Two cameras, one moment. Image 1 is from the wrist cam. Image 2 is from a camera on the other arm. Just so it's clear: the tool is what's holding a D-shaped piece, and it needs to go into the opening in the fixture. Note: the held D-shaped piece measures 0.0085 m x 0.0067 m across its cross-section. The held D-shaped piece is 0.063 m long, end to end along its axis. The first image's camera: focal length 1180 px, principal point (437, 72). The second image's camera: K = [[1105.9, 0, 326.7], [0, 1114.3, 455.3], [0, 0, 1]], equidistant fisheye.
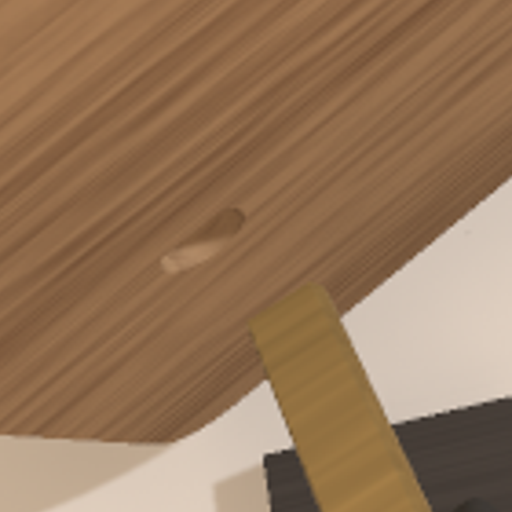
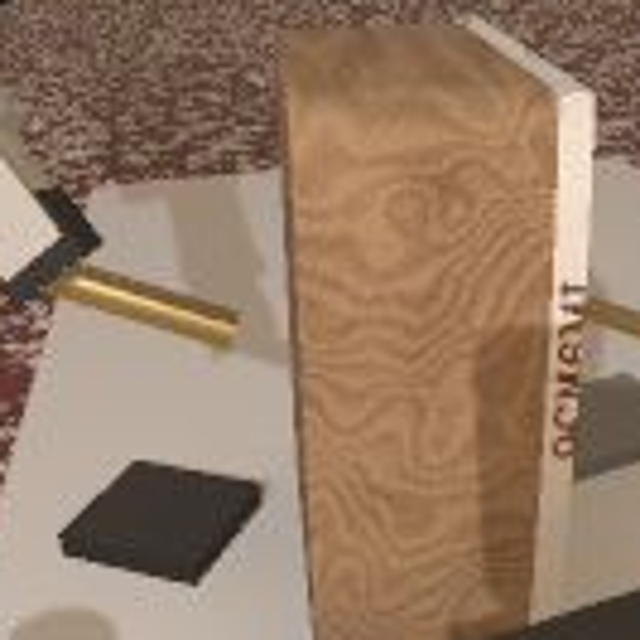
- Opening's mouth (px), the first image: (203, 240)
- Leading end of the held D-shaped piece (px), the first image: (289, 312)
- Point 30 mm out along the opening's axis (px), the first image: (375, 491)
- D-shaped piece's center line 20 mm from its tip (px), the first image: (363, 484)
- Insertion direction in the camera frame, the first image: [-0.60, -0.71, 0.38]
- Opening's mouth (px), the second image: (291, 316)
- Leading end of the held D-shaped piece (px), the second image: (235, 330)
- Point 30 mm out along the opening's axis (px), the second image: (142, 326)
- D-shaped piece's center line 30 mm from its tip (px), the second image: (91, 285)
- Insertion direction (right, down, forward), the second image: [1.00, -0.07, 0.04]
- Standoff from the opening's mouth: 11.3 mm
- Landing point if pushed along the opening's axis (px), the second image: (291, 326)
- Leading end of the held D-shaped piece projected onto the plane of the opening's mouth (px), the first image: (228, 225)
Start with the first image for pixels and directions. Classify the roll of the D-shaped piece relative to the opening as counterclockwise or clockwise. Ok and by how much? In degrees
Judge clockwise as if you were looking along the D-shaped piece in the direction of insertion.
Clockwise, 3 degrees
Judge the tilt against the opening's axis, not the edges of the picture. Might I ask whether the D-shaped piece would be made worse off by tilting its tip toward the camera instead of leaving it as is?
No
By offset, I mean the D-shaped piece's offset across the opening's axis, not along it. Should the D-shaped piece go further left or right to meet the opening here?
left
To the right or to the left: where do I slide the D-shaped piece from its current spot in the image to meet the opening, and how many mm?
To the left, 2.8 mm
